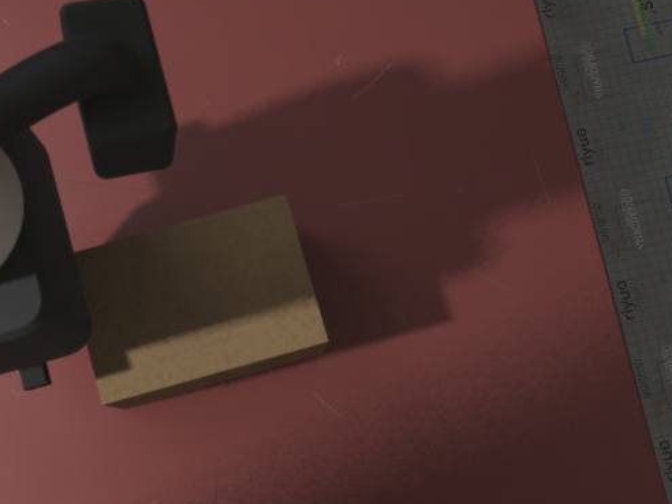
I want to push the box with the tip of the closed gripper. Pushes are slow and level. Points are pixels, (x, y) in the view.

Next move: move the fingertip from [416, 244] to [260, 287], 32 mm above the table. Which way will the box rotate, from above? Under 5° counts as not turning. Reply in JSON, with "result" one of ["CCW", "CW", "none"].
{"result": "none"}
